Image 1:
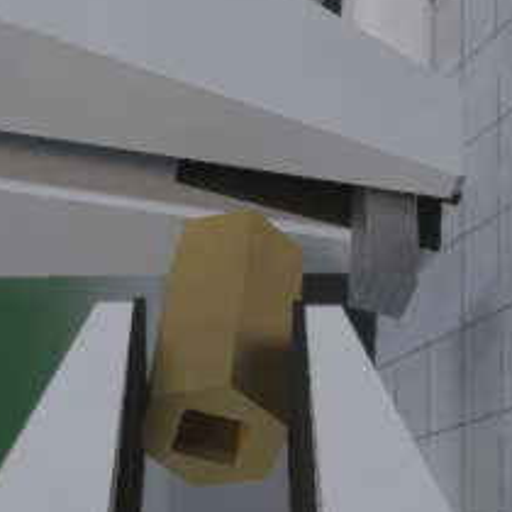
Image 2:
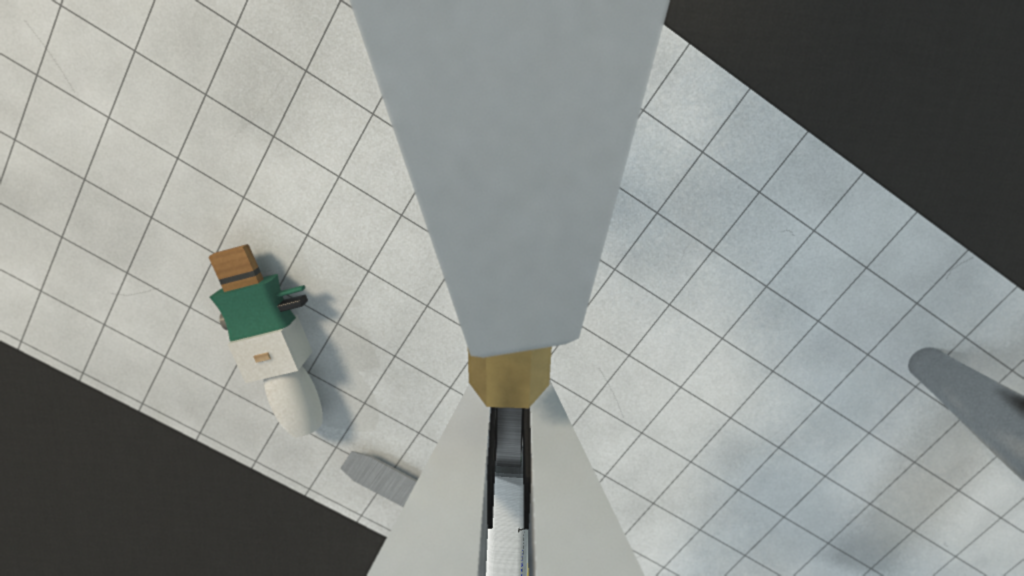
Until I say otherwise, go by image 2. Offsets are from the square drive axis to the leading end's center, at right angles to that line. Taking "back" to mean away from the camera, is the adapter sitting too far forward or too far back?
too far forward
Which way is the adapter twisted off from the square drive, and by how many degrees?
Counterclockwise, 2°
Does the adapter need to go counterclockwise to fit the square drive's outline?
No
